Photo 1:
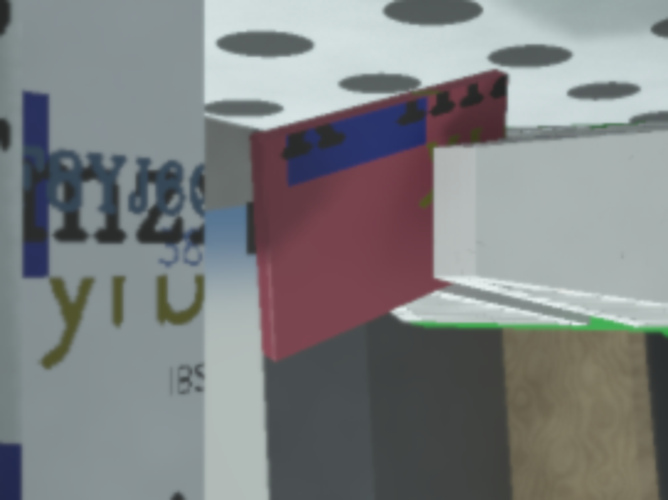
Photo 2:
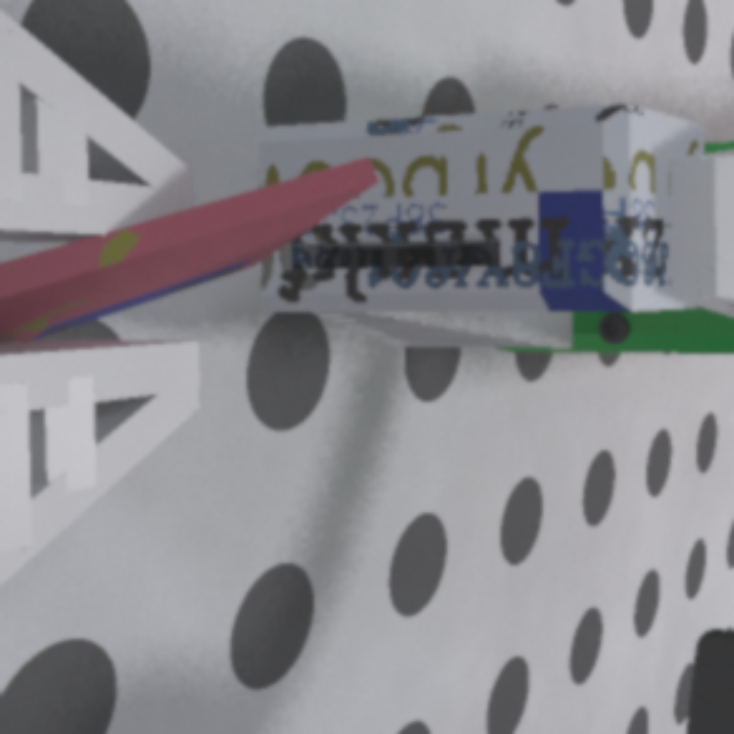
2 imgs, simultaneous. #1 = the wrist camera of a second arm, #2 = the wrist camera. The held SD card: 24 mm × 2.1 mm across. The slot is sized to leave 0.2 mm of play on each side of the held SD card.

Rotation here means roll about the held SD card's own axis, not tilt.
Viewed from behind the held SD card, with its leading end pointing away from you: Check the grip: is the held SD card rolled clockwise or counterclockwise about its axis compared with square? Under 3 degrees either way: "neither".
counterclockwise
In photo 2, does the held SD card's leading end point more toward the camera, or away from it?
away
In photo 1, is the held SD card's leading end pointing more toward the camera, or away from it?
toward
